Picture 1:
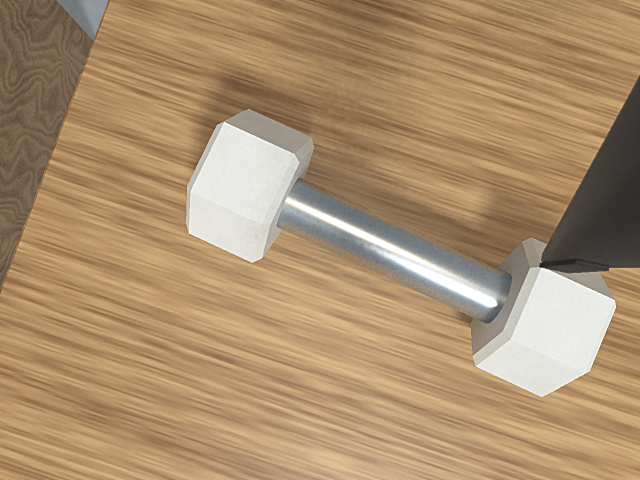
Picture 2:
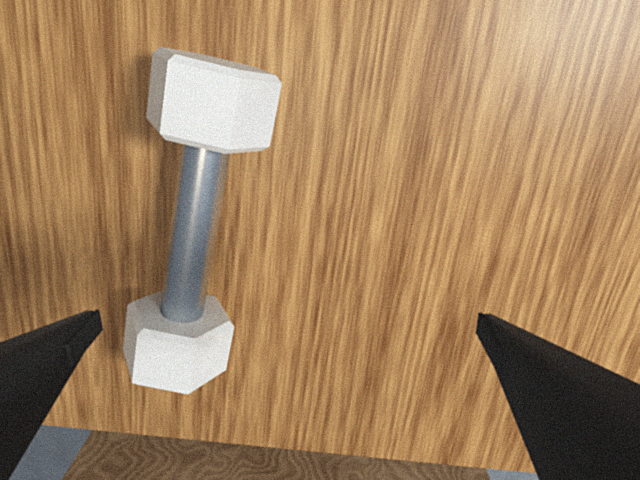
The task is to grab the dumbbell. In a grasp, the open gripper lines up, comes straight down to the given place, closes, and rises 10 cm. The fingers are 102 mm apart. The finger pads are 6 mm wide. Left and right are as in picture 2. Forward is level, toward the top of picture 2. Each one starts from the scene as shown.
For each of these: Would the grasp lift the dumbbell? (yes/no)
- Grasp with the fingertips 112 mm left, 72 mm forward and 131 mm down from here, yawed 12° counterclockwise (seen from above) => no
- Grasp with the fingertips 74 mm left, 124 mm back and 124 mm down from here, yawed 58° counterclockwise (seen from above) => no
